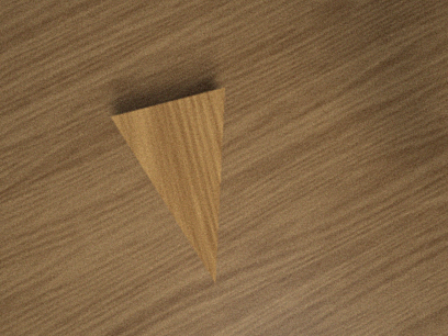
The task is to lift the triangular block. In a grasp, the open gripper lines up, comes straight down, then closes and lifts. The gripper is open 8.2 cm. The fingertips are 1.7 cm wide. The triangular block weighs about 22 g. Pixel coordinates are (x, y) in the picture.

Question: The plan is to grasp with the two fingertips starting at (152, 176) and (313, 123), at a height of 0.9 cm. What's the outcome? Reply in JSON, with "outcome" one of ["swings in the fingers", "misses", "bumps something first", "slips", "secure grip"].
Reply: {"outcome": "bumps something first"}
